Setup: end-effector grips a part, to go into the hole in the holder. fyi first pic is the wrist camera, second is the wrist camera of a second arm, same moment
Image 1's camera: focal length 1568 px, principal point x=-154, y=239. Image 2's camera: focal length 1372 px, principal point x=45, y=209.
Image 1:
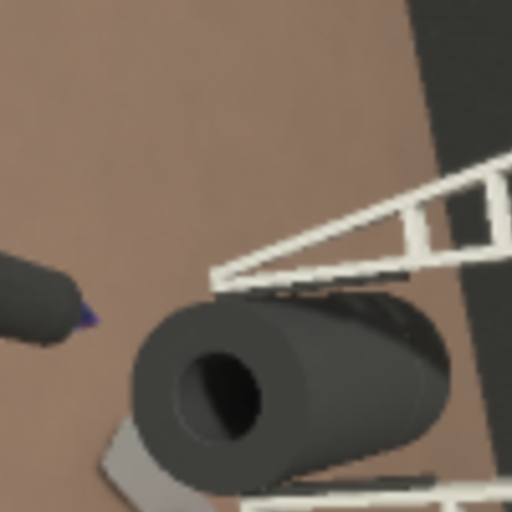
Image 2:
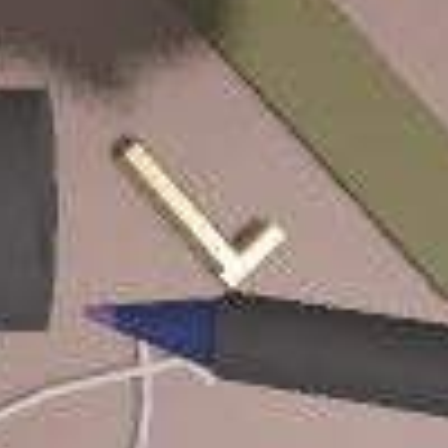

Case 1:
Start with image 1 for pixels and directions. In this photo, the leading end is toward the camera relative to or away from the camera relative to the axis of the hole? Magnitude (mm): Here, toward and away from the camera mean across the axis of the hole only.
away, 15.2 mm
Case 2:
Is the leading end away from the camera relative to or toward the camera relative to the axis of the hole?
away
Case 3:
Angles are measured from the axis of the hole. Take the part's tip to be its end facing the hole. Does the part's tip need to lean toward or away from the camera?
It needs to lean toward the camera.
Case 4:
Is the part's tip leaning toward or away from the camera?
It's leaning away from the camera.
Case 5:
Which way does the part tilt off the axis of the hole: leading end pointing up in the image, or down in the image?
down
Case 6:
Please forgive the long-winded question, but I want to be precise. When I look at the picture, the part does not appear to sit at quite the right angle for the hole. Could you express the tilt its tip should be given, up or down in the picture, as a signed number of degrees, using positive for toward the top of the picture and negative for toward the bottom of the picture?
+7.8°
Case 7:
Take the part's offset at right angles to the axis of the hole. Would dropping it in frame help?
Yes
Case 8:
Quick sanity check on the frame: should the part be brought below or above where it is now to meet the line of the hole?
Below
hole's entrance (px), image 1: x=216, y=398
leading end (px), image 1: x=96, y=321
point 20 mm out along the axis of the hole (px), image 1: x=146, y=410
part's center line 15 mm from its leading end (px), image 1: x=52, y=309
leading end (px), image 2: x=82, y=311
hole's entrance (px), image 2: x=46, y=209
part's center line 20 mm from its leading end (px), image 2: x=248, y=338
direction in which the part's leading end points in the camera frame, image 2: [-0.96, -0.14, 0.22]
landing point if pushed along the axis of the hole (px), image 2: x=58, y=311
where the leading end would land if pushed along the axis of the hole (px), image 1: x=107, y=320
